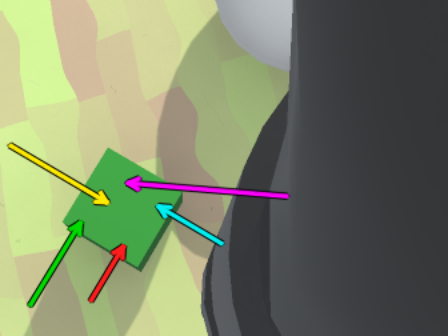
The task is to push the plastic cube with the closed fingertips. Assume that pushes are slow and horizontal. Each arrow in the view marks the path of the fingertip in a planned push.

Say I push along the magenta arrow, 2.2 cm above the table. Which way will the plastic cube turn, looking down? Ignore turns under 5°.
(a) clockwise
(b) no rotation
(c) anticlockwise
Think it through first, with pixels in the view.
The push goes from (286, 196) to (128, 183).
In the view, it goes mostly left.
The center of mass is at (125, 211).
The push's line passes above the center of mass.
Pushing left, above the center of mass, turns it counterclockwise.
Answer: c
